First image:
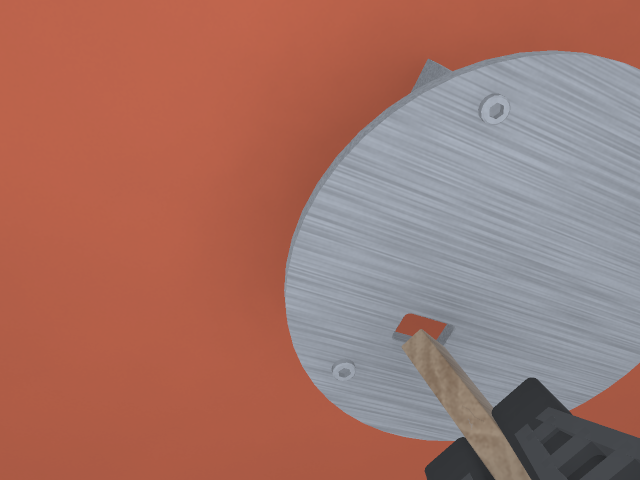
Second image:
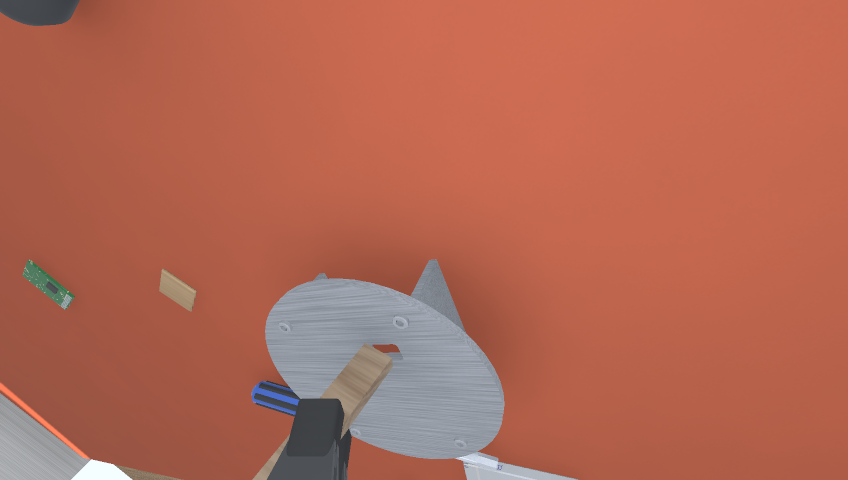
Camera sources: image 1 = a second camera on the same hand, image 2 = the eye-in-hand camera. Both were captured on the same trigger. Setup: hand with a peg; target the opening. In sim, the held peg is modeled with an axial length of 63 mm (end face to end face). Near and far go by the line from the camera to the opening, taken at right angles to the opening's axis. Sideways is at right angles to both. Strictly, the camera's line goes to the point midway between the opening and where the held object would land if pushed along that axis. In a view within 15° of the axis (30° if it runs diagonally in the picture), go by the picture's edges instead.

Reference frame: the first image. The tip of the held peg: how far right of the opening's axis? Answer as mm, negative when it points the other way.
-1.4
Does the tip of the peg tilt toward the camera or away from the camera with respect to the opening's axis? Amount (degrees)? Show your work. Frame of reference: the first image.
If it were straight, the peg would be seen about 45° from end-on
It's seen about 55° from end-on
Its back end leans 55 - 45 = 10° away from the camera, so its tip points toward the camera
Answer: Toward, 10°
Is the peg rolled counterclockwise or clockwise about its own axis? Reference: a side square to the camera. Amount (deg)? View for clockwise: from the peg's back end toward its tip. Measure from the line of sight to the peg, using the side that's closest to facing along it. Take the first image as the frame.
Counterclockwise, 10°
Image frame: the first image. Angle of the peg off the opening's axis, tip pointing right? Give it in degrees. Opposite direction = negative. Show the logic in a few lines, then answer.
Tip at [423, 347]
30 mm back along its center line: [512, 465]
If it were straight, that would be at [479, 465]
The difference has a component of 31.0 px right
At about 5.9 px/mm, that's 31.0 / 5.9 = 5.3 mm
Its back end leans asin(5.3 / 30) = 10° that way, so its tip points left
Answer: -10
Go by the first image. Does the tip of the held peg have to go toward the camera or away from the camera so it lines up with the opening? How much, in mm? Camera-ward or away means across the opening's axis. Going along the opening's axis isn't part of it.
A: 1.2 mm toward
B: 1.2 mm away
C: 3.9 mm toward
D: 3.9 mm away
A
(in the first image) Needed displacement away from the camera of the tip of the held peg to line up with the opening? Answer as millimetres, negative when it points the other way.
-1.2
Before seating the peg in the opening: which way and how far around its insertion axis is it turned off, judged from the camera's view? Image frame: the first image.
clockwise 24°
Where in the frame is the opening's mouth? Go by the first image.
[423, 333]
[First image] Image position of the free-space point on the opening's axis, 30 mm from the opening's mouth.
[478, 444]
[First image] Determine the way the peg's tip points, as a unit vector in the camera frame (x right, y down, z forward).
[-0.36, -0.52, 0.77]
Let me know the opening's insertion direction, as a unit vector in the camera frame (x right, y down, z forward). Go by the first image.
[-0.14, -0.48, 0.86]
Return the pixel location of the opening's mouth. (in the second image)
[384, 352]
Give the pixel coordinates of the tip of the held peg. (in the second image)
[378, 354]
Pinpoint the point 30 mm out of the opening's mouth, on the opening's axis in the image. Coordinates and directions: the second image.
[342, 434]
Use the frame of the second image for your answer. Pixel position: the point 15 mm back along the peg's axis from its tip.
[350, 391]
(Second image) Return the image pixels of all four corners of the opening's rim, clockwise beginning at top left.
[364, 345], [395, 344], [404, 360], [373, 360]
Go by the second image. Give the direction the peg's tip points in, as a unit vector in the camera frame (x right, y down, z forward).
[0.51, -0.56, 0.65]
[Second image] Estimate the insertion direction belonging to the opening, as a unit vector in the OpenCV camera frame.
[0.31, -0.53, 0.79]
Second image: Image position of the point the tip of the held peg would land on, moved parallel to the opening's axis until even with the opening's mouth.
[381, 348]
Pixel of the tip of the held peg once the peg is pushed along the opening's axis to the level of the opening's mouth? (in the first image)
[419, 339]
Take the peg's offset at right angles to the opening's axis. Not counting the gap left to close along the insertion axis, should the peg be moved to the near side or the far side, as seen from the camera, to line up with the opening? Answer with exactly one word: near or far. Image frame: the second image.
far
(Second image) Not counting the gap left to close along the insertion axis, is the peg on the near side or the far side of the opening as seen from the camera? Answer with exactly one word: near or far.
near
